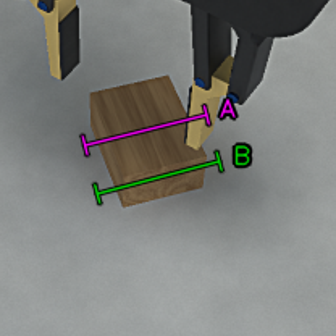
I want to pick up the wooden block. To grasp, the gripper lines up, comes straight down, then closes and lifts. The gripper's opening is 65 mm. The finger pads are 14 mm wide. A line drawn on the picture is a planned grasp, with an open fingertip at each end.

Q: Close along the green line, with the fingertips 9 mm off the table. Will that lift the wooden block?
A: Yes.
